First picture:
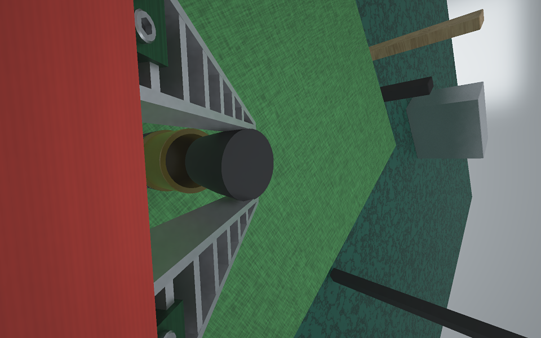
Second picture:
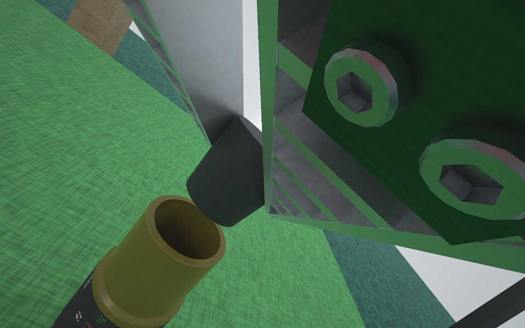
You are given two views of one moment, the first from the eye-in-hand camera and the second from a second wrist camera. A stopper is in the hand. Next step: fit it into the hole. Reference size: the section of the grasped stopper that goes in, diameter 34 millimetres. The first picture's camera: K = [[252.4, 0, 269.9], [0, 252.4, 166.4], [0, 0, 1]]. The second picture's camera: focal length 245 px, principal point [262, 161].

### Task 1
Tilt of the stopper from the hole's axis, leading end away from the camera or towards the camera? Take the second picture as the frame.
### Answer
towards
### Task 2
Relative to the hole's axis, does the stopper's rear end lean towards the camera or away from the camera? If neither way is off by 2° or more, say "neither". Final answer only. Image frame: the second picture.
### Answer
away
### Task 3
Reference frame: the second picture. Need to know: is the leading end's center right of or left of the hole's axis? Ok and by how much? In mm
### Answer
right, 0.1 mm
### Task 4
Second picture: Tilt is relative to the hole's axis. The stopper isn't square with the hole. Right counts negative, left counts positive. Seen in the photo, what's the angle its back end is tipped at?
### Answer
-5°
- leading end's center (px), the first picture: [207, 161]
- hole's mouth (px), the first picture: [193, 161]
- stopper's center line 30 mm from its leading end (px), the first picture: [242, 164]
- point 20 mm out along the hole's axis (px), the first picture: [209, 161]
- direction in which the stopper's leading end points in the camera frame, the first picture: [-0.76, -0.07, 0.65]
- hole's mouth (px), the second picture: [189, 226]
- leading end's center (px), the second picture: [212, 200]
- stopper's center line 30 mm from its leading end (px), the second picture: [260, 154]
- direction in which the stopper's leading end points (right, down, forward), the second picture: [-0.71, 0.68, 0.18]
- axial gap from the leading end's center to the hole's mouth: 17.8 mm
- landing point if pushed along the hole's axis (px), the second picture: [190, 226]
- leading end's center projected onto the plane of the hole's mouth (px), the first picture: [193, 161]
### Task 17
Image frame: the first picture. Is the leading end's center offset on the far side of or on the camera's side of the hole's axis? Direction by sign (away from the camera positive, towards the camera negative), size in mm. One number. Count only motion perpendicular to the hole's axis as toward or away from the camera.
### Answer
0.3
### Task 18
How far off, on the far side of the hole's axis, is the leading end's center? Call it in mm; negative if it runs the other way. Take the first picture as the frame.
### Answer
0.3
